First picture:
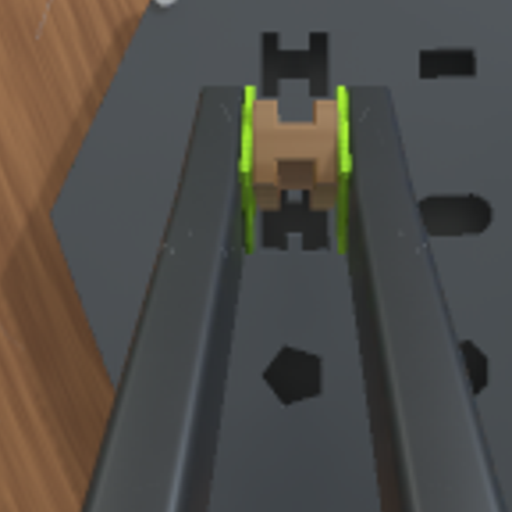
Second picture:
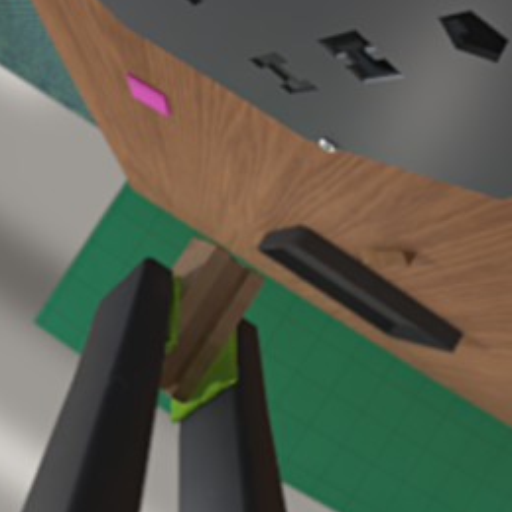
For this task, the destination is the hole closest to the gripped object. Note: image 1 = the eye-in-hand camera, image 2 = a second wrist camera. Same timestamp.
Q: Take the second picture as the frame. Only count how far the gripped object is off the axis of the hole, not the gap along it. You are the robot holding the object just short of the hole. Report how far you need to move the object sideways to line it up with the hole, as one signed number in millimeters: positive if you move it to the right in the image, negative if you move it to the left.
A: +1.1 mm

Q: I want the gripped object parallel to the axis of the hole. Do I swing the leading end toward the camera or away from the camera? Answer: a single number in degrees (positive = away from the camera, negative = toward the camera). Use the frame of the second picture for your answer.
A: 0

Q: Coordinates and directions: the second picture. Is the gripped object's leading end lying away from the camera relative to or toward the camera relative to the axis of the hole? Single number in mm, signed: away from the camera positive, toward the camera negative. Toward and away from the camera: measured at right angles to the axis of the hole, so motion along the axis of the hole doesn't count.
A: +1.2

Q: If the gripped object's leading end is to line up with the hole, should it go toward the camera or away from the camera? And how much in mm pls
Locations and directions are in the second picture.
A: 1.2 mm toward
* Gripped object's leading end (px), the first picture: (295, 174)
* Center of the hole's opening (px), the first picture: (294, 217)
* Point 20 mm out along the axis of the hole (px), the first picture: (294, 206)
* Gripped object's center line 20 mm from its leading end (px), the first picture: (295, 155)
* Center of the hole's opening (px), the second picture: (359, 58)
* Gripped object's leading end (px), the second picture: (229, 256)
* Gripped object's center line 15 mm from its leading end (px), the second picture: (191, 314)
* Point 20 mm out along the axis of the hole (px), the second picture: (318, 125)
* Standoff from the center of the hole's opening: 55.5 mm
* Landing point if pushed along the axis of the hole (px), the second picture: (354, 57)
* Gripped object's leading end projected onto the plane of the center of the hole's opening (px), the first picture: (296, 210)
